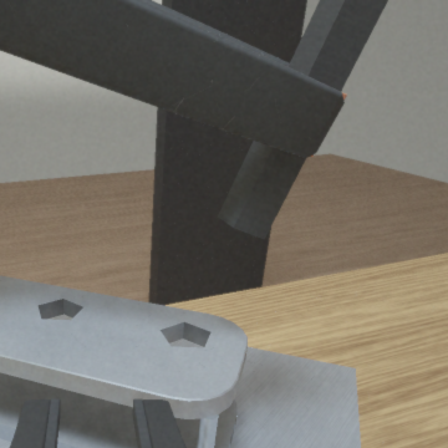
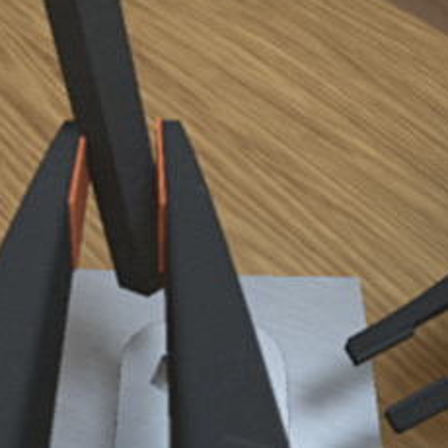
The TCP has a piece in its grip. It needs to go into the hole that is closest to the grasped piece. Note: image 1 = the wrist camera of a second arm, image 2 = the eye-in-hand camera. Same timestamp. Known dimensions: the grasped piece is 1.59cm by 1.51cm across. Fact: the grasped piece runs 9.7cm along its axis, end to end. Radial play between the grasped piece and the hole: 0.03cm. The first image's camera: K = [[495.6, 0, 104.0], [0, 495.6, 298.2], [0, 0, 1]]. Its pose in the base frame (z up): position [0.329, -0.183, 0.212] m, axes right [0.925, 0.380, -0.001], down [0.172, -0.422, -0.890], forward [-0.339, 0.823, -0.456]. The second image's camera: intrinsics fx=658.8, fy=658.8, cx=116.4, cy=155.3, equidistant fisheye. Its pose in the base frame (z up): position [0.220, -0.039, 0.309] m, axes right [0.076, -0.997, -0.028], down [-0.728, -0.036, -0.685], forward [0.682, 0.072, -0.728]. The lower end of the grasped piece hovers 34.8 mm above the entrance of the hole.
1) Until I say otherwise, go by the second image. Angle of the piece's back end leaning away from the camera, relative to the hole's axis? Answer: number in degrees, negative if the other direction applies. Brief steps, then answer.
Leading end at (148, 277)
50 mm back along its center line: (108, 104)
If it were straight, that would be at (150, 143)
The difference has a component of 48.2 px away from the camera
At about 3.26 px/mm, that's 48.2 / 3.26 = 14.8 mm
Its back end leans asin(14.8 / 50) = 17° that way, so its leading end points toward the camera
Answer: 17
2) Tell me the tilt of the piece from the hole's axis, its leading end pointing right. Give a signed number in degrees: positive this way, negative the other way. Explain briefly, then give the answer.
Leading end at (148, 277)
50 mm back along its center line: (108, 104)
If it were straight, that would be at (150, 143)
The difference has a component of 49.1 px left
At about 4.67 px/mm, that's 49.1 / 4.67 = 10.5 mm
Its back end leans asin(10.5 / 50) = 12° that way, so its leading end points right
Answer: 12
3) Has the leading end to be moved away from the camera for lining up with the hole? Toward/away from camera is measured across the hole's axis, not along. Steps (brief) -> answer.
The second image: leading end at (148, 277), hole at (178, 375)
The first image: leading end at (243, 227), hole at (186, 335)
Let g be the gap along the axis, d the offset away from the second image's camera, and s the offset to the right in the second image
s ≈ -10.2 mm
In the second image it looks 24.7 mm out along the axis: 0.41 g + 0.91 d + 0.06 s = 24.7
In the first image it looks 33.5 mm out along the axis: 0.86 g - 0.11 d - 0.5 s = 33.5
Solving: g = 34.6 mm, d = 12.2 mm
Answer: No
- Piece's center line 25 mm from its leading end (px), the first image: (283, 146)
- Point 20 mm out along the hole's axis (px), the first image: (190, 279)
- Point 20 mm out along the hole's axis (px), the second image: (182, 345)
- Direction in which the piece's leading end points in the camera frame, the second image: [0.21, 0.86, 0.46]
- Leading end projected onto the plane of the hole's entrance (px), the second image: (147, 338)
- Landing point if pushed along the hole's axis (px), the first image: (230, 328)
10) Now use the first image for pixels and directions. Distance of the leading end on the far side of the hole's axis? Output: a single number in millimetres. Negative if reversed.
7.9
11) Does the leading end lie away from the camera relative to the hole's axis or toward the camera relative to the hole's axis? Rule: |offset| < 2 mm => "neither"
Away
